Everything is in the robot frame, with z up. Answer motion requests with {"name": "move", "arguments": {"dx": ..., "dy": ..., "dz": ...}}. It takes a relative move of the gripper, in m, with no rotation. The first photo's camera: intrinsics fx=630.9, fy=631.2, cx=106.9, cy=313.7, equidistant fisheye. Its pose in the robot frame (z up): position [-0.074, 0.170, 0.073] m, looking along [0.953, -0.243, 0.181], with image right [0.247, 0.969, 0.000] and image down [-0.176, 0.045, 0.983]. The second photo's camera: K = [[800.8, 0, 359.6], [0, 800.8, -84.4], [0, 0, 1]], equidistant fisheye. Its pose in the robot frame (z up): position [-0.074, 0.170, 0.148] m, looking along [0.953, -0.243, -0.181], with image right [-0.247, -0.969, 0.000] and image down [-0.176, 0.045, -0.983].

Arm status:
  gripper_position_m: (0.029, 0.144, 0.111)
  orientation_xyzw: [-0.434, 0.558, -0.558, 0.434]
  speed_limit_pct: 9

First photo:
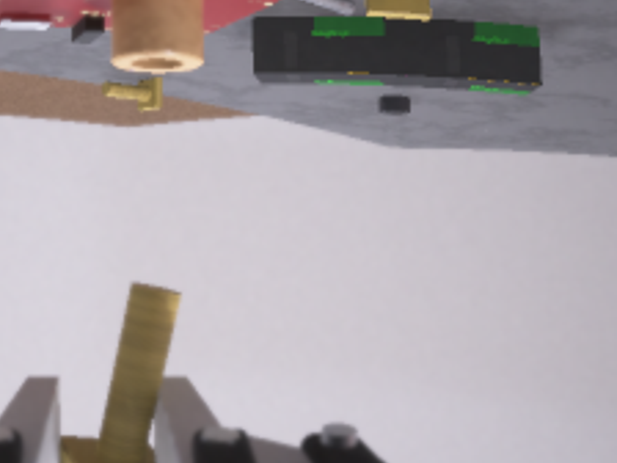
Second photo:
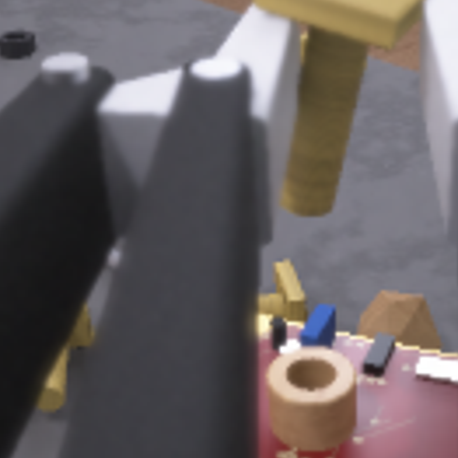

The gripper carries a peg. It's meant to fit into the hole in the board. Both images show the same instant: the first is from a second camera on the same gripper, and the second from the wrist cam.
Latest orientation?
[-0.434, 0.558, -0.558, 0.434]

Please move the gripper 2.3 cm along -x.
{"name": "move", "arguments": {"dx": -0.023, "dy": 0.000, "dz": 0.000}}
